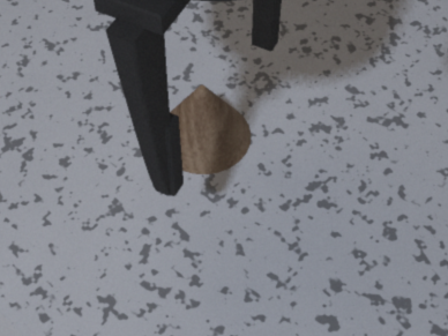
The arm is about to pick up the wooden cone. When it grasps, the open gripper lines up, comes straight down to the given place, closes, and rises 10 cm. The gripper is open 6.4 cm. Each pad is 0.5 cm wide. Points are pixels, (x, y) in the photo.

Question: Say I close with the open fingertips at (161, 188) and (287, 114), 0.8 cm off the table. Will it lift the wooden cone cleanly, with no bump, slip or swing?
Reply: No
